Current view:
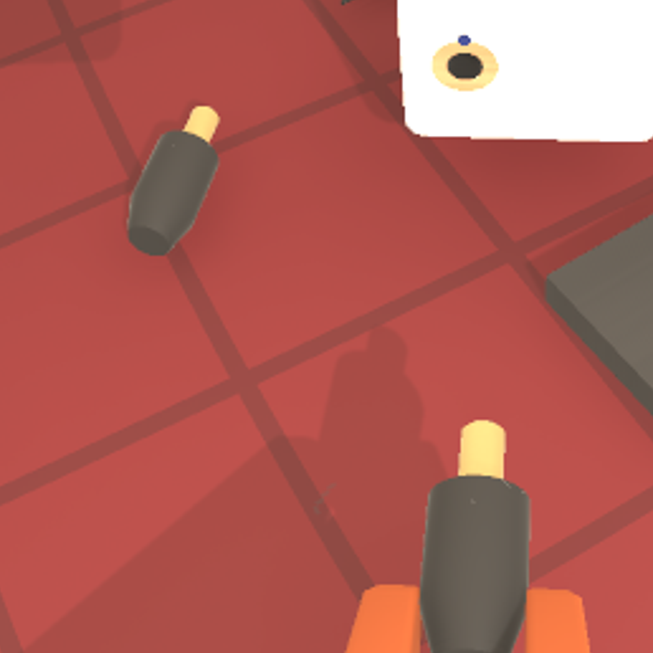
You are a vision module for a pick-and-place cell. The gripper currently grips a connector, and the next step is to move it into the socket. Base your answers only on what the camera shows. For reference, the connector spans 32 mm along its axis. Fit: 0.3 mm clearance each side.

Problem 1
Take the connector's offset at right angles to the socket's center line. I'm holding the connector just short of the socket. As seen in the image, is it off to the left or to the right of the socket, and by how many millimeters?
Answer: To the right, 6 mm

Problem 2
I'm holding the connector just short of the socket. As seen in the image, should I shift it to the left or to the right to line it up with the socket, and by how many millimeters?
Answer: To the left, 6 mm

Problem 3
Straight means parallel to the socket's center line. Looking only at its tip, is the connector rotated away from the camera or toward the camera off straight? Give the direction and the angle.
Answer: Away from the camera, 5°

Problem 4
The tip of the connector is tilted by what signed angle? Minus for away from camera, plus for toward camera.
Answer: -5°

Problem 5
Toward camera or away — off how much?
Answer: 1 mm away from the camera.

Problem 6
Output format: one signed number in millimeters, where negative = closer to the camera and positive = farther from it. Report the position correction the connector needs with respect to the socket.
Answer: -1
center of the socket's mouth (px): x=464, y=66
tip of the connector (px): x=483, y=428
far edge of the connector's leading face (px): x=482, y=437
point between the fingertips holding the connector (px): x=473, y=605
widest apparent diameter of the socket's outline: 37 px
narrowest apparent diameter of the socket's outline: 27 px
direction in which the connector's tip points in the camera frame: [0.01, -0.67, 0.74]
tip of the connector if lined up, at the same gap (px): x=436, y=420
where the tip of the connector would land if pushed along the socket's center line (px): x=500, y=75
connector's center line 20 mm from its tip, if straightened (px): x=478, y=574
